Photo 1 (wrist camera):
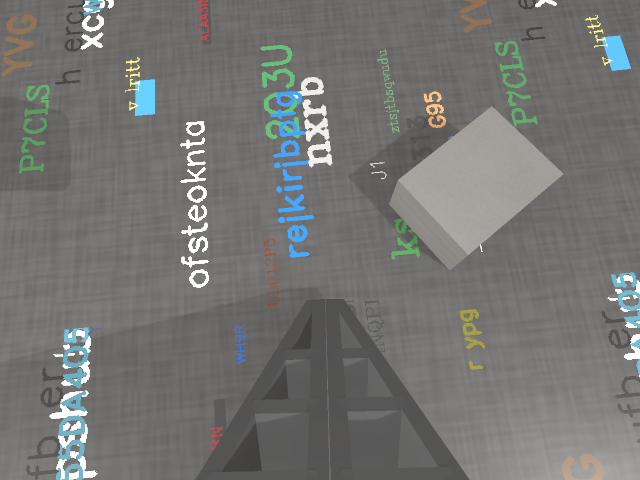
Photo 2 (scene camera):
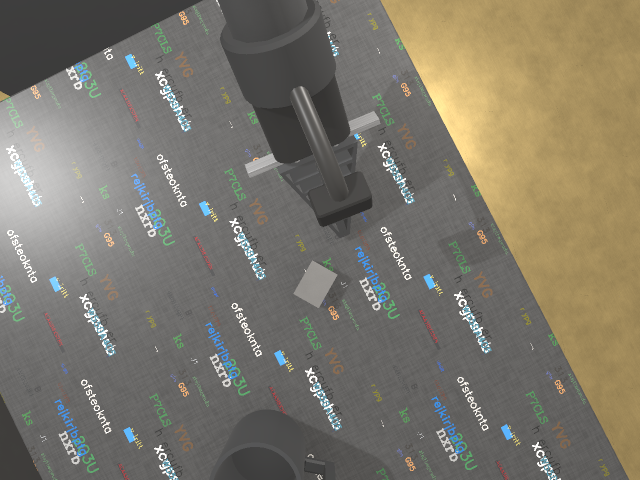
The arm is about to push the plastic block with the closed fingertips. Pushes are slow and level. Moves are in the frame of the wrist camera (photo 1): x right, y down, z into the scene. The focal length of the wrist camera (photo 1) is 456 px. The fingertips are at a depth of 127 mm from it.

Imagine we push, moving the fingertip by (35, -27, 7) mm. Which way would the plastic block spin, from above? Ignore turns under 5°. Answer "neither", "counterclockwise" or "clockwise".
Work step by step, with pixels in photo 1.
The push goes from (325, 311) to (443, 215).
In photo 1, it goes mostly right.
The center of mass is at (470, 190).
The push's line passes through the center of mass.
Pushing right, through the center of mass, slides it with almost no turn.
Answer: neither
